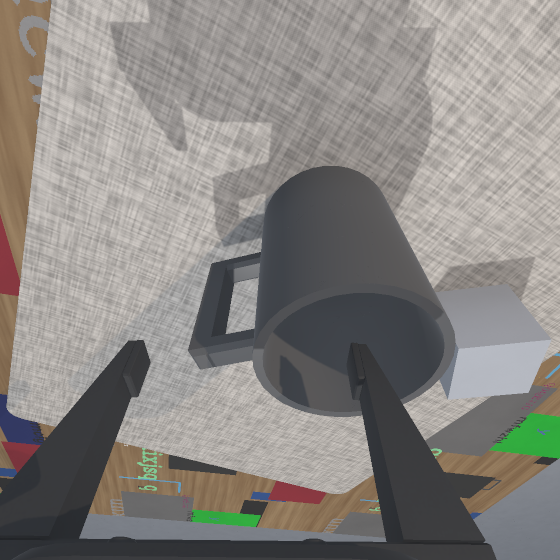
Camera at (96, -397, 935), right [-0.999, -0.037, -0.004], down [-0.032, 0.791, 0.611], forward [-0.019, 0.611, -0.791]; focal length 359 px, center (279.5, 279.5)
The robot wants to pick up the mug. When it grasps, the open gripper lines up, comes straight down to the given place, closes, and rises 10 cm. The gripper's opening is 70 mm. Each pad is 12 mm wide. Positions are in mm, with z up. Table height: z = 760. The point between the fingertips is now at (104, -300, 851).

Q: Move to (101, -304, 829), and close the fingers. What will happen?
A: It's held firmly, and lifts cleanly.

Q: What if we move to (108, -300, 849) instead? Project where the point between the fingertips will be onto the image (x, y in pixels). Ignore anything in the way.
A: (236, 347)

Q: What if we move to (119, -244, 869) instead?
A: (210, 478)

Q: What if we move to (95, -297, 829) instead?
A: (275, 315)
